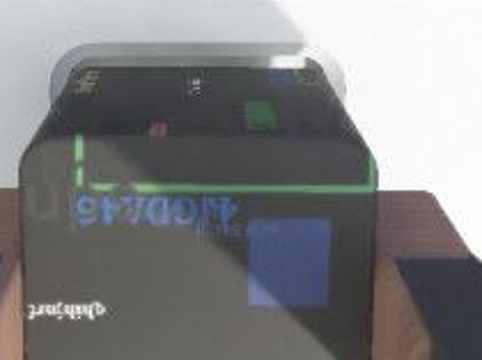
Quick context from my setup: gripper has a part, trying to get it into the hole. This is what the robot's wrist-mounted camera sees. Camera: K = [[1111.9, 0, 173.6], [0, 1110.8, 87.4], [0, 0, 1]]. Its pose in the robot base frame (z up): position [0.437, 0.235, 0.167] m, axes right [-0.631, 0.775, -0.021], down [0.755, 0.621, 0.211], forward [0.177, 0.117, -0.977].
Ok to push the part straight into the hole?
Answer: Yes. It's lined up and straight, so push it straight in.

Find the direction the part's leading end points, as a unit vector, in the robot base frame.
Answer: [0.02, 0.01, -1.00]

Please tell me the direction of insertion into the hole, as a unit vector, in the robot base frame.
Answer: [0.00, 0.00, -1.00]
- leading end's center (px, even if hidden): (197, 194)
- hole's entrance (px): (197, 186)
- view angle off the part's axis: 17°
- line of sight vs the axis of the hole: 17°
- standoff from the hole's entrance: 3.9 mm
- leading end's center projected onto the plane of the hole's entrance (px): (197, 185)
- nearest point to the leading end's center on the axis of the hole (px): (197, 195)
